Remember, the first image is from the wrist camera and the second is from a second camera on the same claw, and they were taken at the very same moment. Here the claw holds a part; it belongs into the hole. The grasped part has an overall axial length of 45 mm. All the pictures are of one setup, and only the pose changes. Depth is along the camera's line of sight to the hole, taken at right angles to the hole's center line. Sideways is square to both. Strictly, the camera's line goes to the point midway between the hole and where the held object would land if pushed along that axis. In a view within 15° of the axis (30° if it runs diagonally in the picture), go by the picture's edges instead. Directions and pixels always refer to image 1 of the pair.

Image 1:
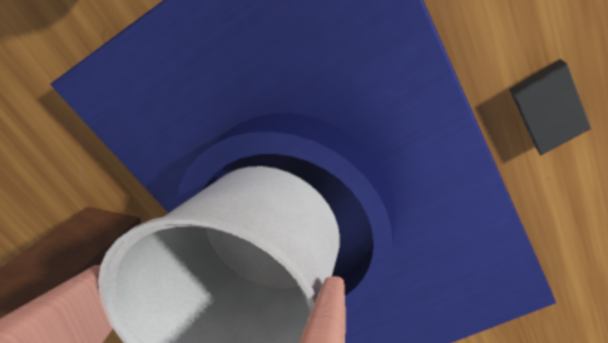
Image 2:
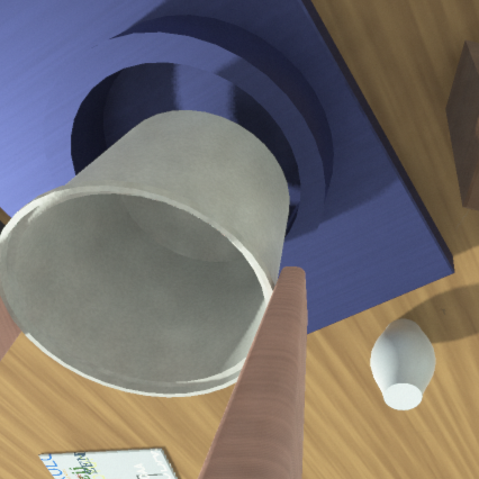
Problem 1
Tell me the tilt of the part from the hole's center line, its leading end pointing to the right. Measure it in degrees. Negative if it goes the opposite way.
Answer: 2.3
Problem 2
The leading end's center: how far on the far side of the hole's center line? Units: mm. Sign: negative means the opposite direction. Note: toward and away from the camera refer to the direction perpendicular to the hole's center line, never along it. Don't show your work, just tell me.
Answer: -1
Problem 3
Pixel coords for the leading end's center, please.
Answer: (271, 232)
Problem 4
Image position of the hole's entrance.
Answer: (286, 239)
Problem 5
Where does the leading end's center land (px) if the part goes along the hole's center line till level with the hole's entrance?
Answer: (273, 230)

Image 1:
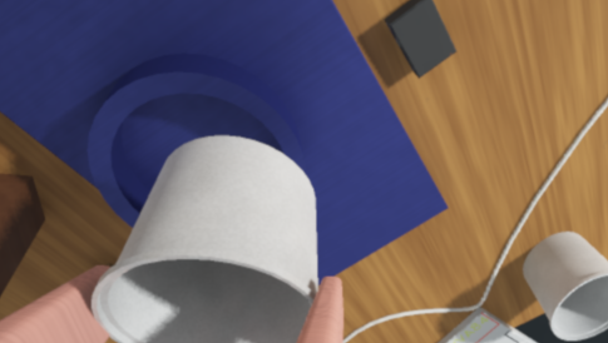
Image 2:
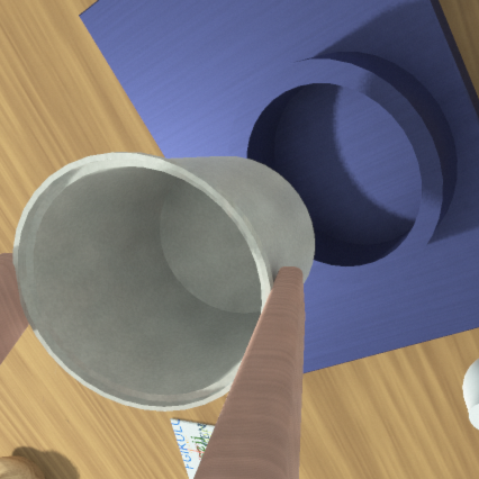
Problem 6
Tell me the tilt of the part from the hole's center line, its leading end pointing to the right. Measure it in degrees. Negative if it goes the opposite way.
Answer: 5.5
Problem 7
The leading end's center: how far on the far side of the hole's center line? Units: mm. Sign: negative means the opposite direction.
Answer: -11
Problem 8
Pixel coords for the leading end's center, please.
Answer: (241, 197)
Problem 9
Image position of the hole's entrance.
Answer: (206, 175)
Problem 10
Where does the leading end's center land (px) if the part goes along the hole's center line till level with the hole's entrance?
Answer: (242, 151)

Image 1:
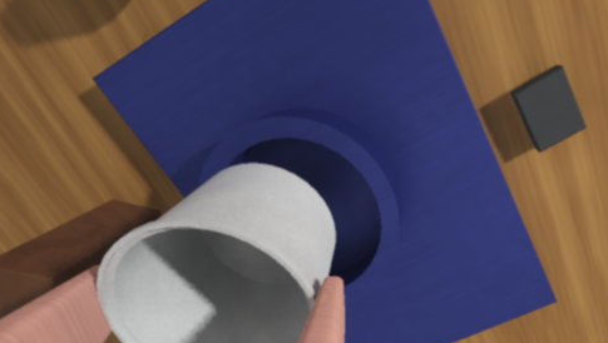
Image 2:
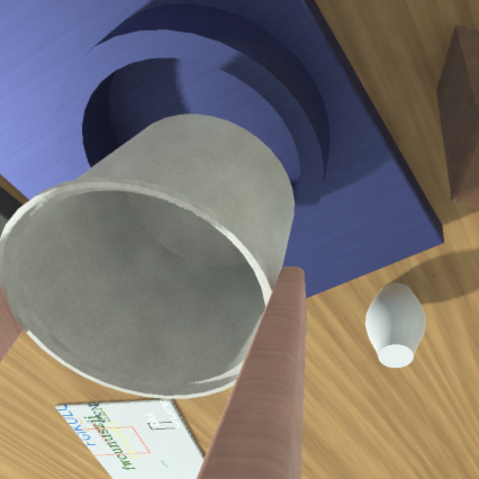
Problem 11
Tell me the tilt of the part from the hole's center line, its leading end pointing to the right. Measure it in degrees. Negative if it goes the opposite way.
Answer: -1.0
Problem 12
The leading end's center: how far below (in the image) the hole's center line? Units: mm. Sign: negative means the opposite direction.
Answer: -2
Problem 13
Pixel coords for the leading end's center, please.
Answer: (267, 229)
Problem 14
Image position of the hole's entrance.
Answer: (299, 222)
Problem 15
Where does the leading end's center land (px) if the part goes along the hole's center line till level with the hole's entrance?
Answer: (279, 216)

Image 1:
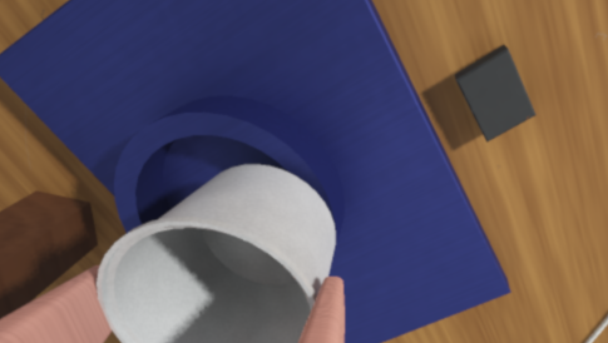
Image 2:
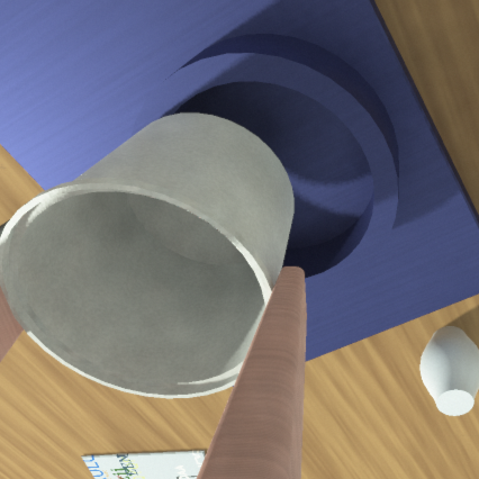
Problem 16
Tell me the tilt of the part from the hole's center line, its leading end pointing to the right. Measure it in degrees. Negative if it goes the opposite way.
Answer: 0.4
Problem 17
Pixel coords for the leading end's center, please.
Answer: (267, 230)
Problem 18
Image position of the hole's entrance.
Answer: (228, 223)
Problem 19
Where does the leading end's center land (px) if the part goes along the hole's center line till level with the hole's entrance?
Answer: (270, 225)

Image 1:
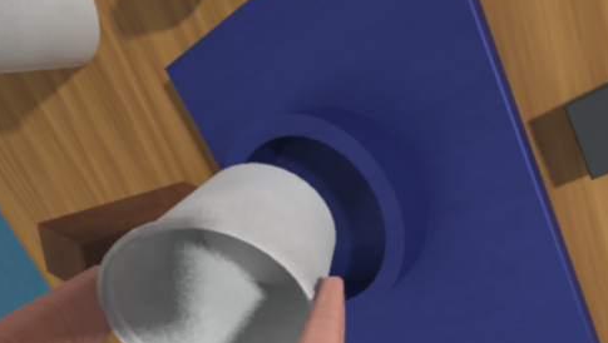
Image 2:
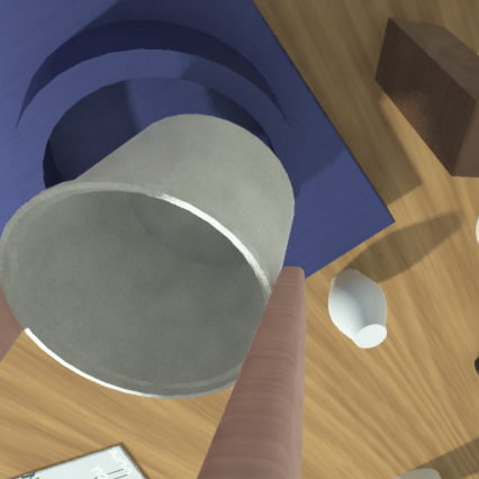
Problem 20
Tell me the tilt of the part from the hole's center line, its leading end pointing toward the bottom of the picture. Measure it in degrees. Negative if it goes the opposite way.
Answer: -16.7
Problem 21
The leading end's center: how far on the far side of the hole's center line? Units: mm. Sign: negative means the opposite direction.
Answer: 7
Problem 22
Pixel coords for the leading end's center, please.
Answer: (267, 229)
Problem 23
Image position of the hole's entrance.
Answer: (307, 225)
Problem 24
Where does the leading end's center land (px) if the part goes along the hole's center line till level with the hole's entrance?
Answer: (284, 220)
